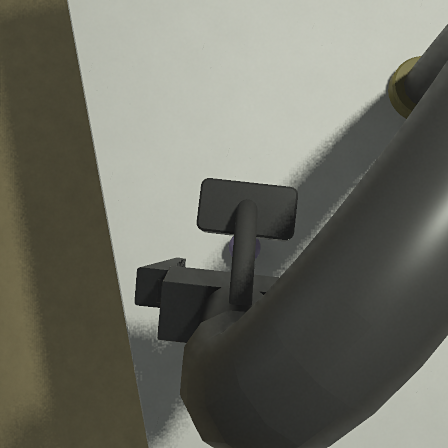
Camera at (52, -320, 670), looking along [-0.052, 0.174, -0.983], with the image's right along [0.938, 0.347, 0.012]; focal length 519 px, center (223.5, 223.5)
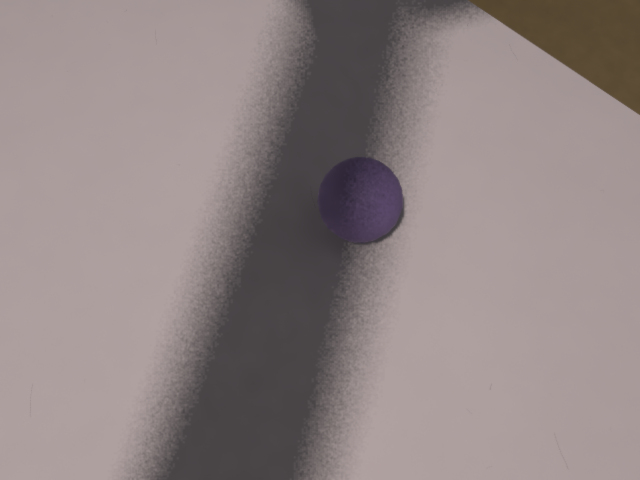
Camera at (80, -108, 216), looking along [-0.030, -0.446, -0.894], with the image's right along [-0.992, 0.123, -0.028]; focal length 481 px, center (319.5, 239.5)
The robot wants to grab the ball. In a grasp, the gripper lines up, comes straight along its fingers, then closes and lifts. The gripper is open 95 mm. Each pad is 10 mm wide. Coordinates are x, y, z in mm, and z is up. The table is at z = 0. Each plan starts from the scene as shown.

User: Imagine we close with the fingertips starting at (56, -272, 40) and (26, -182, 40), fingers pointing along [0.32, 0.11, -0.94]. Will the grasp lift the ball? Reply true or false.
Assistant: false

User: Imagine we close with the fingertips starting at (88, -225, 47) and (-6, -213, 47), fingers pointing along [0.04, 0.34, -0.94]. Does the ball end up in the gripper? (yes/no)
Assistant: no

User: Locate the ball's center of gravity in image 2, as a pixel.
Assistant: (360, 200)

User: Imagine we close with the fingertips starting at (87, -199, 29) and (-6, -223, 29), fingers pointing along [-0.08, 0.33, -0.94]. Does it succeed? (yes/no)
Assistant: no

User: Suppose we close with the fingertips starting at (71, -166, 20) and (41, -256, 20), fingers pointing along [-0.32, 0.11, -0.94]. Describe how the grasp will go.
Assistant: It's held firmly, and lifts cleanly.

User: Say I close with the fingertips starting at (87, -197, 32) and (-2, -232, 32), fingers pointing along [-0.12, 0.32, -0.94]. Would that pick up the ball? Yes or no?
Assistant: No

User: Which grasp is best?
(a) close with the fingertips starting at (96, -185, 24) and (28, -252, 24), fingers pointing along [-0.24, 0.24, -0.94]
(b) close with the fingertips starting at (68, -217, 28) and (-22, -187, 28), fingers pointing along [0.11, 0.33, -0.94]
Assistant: (a)

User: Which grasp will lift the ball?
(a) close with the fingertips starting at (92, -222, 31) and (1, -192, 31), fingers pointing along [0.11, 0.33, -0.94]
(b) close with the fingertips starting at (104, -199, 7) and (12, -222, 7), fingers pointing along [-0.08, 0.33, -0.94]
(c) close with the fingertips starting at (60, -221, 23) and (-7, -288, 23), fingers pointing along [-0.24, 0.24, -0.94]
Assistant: (b)
